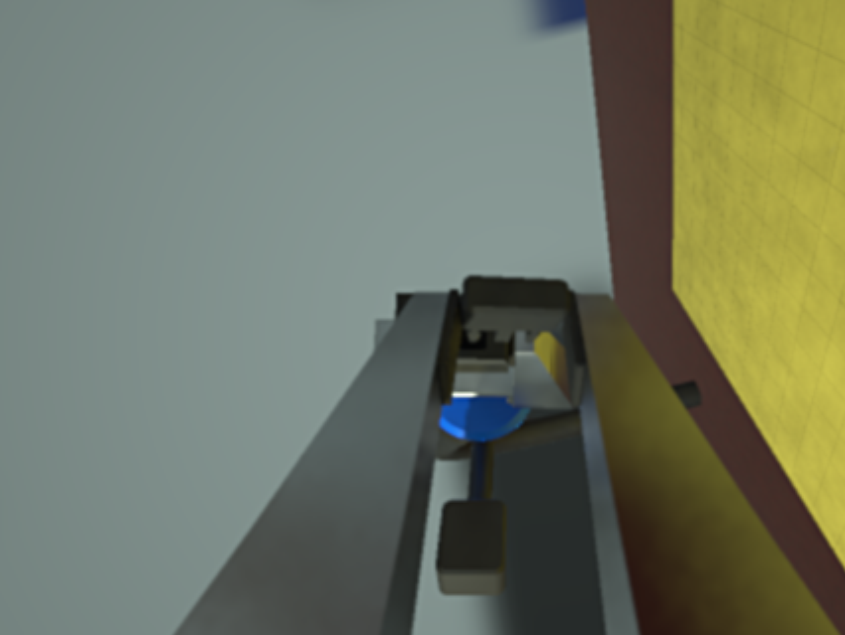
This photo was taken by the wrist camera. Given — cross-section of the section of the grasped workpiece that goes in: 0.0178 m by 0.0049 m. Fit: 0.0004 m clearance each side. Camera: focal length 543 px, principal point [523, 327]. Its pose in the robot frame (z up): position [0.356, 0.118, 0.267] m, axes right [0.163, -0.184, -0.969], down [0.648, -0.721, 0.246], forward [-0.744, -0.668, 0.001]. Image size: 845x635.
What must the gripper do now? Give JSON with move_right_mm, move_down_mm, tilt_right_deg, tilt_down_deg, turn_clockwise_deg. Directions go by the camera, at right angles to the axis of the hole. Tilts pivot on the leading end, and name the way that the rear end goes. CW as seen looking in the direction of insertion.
{"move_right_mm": -13.3, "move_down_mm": -0.1, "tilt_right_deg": -7, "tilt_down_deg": 3, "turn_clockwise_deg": 0}
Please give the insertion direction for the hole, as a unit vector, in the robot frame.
[-0.60, -0.80, 0.08]
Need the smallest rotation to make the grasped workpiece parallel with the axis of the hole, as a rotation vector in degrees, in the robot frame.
[6, -4, -1]
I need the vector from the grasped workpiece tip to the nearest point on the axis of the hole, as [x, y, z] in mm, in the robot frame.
[-2.1, 2.8, 12.9]
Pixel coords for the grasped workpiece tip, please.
[501, 332]
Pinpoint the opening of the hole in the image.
[453, 339]
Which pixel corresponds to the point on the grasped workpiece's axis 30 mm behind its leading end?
[516, 295]
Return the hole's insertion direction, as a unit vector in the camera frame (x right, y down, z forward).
[-0.02, 0.20, 0.98]
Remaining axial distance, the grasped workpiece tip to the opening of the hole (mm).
Unclear from nearly end-on: roughly 0 to 12 mm. A look from the side would help.
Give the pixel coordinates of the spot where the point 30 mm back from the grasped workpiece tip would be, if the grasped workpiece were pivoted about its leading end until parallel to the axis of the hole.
[499, 303]
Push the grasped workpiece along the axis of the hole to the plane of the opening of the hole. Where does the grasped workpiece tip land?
[501, 339]
